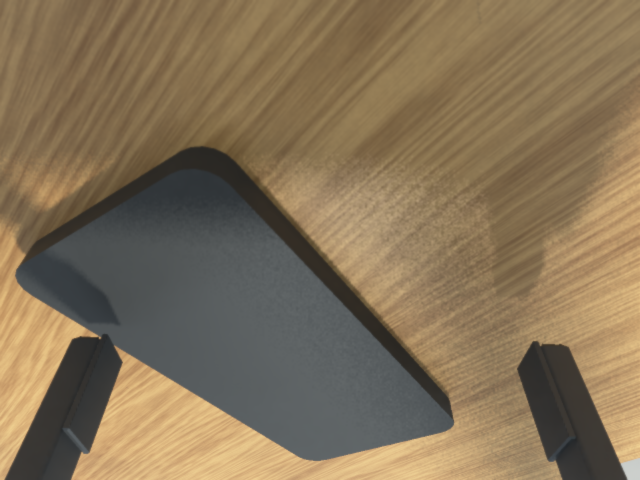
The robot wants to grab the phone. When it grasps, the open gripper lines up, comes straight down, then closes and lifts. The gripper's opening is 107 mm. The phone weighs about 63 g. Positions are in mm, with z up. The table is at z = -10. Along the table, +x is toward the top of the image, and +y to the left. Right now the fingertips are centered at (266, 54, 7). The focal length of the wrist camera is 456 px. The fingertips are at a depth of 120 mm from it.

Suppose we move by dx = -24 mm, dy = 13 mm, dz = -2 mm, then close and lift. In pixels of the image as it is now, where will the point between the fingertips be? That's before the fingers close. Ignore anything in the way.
(278, 387)

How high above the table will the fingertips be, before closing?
14 mm

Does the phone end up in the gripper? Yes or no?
No
